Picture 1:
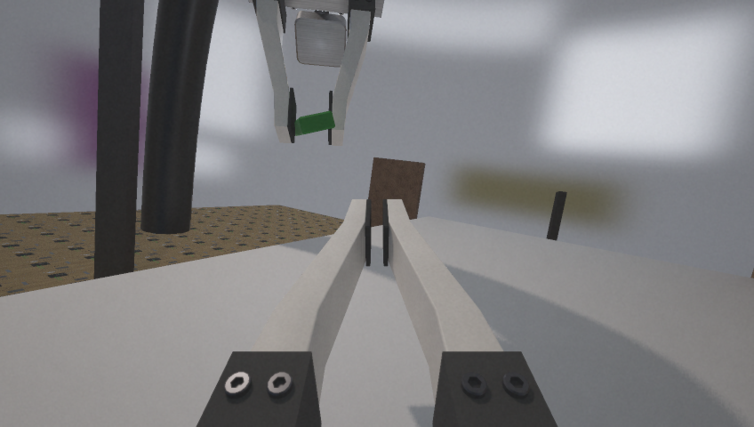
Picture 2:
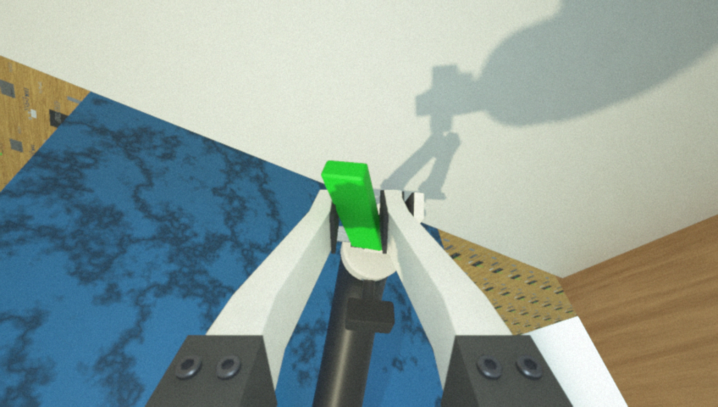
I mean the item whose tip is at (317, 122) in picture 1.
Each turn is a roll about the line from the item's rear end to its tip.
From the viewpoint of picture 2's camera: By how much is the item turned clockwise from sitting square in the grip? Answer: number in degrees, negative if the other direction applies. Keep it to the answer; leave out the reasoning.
+15.7

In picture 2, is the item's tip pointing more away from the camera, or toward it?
away

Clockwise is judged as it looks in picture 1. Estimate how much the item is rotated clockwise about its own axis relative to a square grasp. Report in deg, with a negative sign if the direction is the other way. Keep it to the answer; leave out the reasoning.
-15.7
